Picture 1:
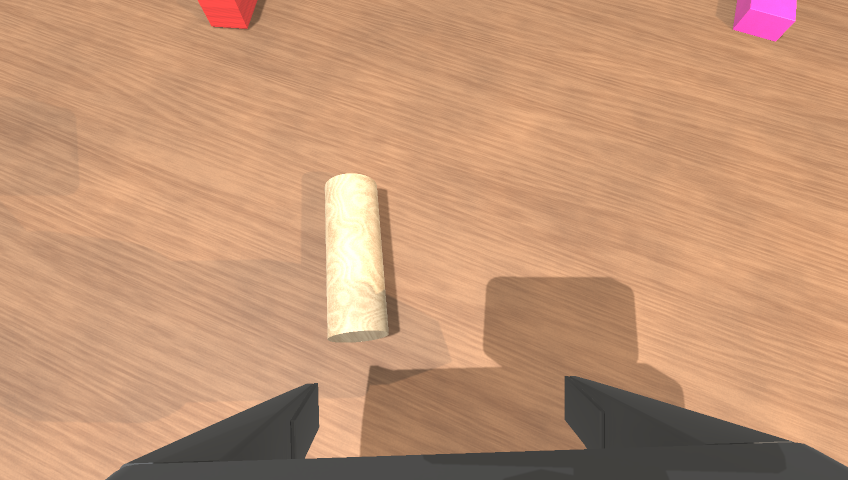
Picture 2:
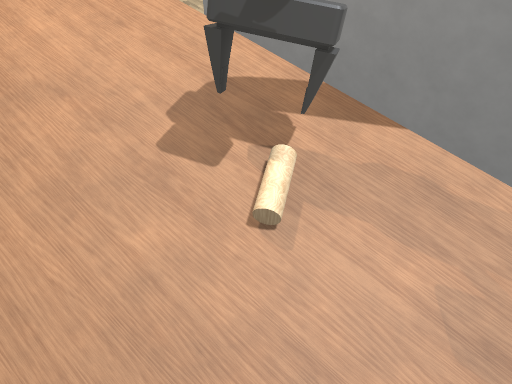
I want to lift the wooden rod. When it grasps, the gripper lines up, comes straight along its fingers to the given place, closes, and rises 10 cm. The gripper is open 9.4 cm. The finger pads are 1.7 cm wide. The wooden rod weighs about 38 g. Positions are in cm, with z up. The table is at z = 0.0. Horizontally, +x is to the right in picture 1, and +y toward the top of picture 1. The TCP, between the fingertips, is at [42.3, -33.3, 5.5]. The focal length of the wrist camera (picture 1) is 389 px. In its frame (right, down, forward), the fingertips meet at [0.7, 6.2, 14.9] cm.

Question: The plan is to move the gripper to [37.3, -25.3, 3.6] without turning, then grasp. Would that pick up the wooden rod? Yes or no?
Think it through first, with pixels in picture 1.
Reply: Open fingertips: [245, 234] and [432, 231]
Their height above the table: 3.6 cm
Way in: clear.
Between the pads: nothing. They close 0.2 cm short of it.
Answer: No
